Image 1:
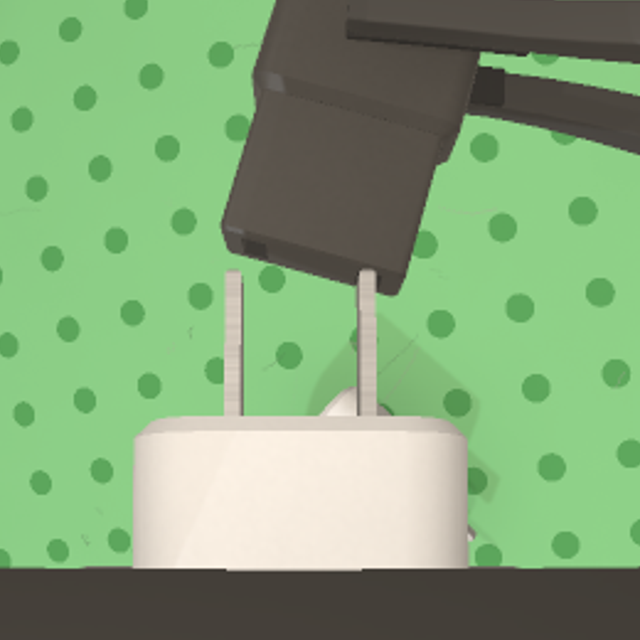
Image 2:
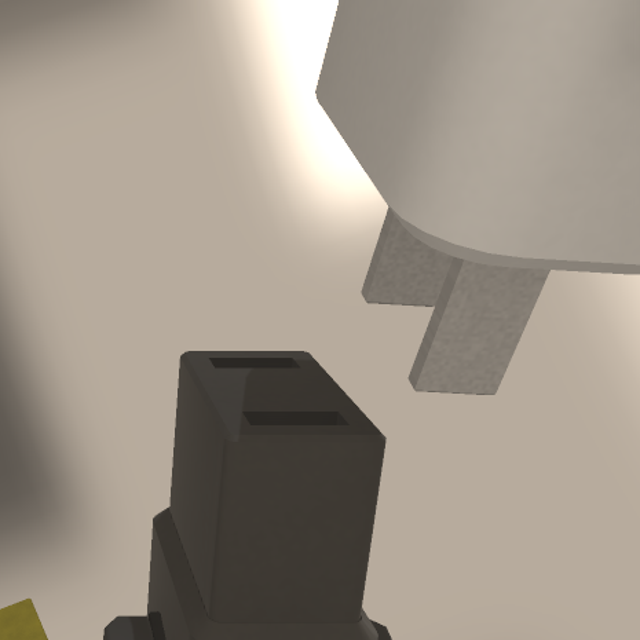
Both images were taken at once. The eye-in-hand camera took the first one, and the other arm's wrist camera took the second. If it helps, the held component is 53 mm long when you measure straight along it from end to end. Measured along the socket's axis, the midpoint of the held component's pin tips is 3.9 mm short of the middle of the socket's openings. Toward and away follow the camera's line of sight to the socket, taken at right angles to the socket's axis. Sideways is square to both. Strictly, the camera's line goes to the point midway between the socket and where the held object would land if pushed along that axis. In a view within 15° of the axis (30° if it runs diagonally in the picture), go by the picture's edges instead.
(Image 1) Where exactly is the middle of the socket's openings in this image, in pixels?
(311, 264)
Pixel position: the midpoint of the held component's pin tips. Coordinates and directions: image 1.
(300, 276)
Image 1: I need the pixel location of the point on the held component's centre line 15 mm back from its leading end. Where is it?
(300, 429)
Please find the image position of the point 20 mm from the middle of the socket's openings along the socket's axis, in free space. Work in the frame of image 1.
(260, 442)
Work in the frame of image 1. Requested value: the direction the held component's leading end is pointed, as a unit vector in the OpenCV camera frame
[0.00, -1.00, 0.08]
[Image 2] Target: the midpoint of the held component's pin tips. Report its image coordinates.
(422, 343)
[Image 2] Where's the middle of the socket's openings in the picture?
(273, 388)
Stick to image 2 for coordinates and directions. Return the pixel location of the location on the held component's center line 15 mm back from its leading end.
(485, 176)
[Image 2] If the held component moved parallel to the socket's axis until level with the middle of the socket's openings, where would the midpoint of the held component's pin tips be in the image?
(415, 388)
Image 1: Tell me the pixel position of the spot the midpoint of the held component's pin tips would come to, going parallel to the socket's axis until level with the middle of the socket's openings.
(311, 239)
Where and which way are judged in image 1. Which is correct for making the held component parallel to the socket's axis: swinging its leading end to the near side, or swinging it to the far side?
Near side
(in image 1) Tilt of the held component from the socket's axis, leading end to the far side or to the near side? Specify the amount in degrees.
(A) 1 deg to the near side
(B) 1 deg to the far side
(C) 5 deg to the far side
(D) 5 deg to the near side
C
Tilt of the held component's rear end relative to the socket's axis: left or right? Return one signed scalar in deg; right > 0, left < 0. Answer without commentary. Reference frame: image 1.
16
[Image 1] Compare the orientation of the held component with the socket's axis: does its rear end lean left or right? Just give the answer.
Right
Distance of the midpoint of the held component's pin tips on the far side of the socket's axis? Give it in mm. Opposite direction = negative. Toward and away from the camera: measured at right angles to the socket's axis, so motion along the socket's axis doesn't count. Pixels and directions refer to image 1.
-11.9
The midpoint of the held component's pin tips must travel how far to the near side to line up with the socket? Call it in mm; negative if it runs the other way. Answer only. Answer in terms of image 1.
-11.9
